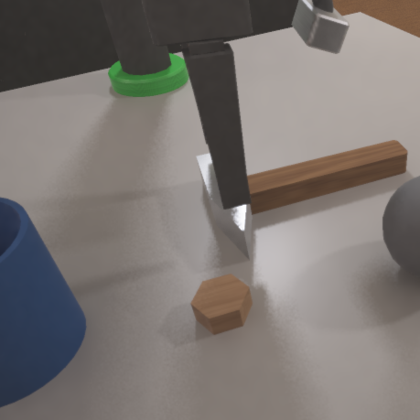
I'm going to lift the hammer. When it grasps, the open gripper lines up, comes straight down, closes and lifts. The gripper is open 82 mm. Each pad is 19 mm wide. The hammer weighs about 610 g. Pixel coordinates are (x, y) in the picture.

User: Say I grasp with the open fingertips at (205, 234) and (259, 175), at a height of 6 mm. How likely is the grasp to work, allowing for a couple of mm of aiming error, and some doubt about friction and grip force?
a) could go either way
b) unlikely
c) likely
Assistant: a
